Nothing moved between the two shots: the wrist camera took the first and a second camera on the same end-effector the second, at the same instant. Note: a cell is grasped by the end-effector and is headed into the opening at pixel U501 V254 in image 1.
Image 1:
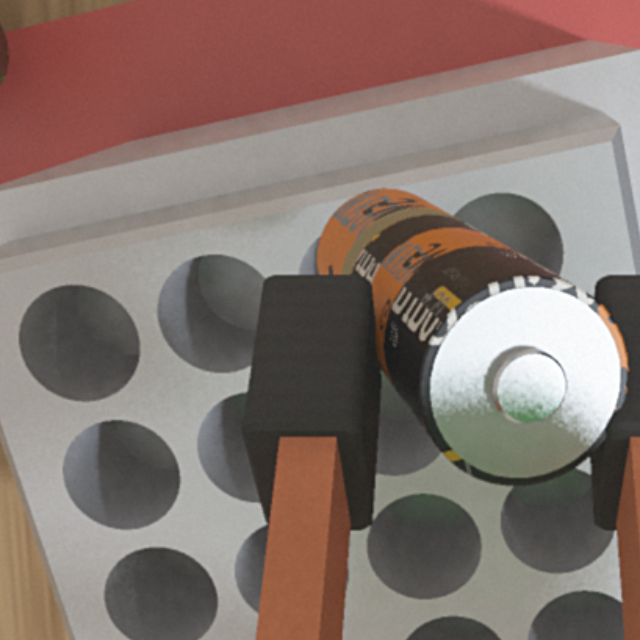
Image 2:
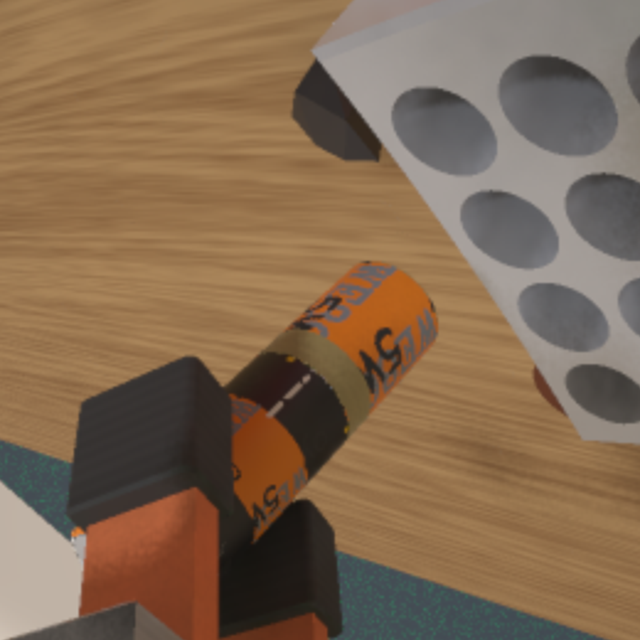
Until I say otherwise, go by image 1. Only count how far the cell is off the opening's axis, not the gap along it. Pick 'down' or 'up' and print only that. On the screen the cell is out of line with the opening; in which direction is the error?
up
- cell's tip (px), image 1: [385, 257]

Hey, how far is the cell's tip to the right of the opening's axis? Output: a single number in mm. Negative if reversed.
-15.7

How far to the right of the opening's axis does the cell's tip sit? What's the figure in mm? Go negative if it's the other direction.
-15.7
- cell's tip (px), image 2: [391, 307]
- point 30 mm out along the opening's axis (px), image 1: [505, 295]
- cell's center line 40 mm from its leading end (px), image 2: [240, 460]

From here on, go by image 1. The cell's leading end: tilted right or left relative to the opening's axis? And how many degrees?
left, 15°

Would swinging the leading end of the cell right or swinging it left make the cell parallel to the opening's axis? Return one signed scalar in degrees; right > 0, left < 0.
15
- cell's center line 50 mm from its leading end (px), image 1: [481, 343]
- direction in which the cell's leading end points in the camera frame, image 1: [-0.25, -0.27, 0.93]
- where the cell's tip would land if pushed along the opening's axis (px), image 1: [398, 226]
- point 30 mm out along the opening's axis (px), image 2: [365, 255]

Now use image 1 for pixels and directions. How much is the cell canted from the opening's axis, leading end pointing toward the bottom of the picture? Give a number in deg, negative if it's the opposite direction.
1
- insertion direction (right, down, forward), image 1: [0.00, -0.29, 0.96]
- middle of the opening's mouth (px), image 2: [443, 132]
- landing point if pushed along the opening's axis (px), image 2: [453, 202]

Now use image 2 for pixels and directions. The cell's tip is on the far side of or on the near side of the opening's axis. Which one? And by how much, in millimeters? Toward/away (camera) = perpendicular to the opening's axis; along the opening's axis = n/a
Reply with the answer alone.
far side, 14.5 mm

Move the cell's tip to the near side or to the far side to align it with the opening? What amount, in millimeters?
near side, 14.5 mm
